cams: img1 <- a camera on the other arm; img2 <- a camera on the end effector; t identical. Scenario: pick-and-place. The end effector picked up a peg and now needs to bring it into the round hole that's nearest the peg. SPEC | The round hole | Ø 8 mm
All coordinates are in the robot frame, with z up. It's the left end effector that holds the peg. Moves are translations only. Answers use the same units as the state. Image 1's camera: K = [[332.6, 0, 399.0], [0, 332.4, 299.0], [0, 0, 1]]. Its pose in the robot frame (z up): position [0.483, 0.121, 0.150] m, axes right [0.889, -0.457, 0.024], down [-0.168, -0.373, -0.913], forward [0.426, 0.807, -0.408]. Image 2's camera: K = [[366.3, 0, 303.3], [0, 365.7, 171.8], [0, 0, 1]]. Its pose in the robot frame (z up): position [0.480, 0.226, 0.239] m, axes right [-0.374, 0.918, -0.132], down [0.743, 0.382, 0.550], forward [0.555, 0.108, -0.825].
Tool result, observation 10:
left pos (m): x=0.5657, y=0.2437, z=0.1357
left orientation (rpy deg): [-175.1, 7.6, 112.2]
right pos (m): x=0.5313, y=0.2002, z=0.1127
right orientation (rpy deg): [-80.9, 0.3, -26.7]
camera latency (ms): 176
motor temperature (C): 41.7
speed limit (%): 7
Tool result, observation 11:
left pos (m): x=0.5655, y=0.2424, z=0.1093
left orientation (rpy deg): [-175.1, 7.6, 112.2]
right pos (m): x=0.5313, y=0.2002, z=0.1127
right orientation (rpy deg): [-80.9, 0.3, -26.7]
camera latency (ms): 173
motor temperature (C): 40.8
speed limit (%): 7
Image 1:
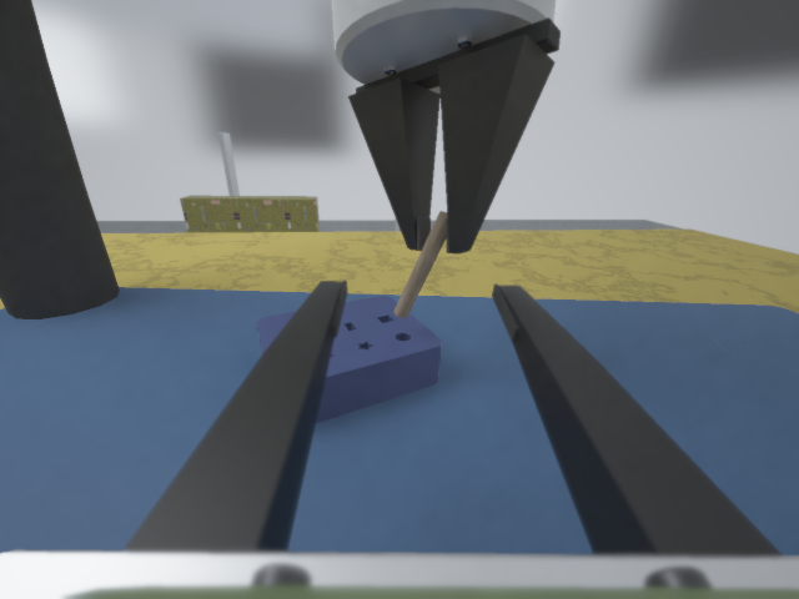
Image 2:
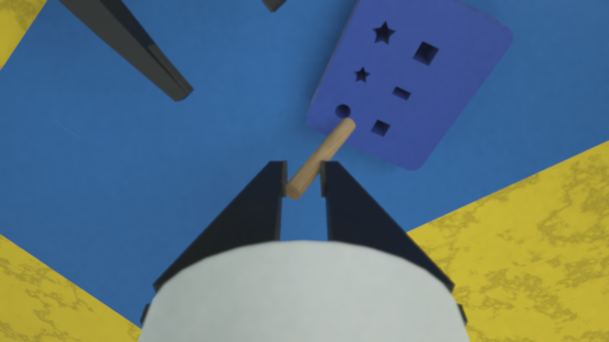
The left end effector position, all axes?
x=0.5655, y=0.2424, z=0.1093
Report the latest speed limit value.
7%
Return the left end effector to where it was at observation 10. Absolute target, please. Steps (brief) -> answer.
Now at x=0.5655, y=0.2424, z=0.1093
Move by x=0.0002, y=0.0013, z=0.0264
x: 0.5655 + 0.0002 = 0.5657
y: 0.2424 + 0.0013 = 0.2437
z: 0.1093 + 0.0264 = 0.1357
Final answer: x=0.5657, y=0.2437, z=0.1357
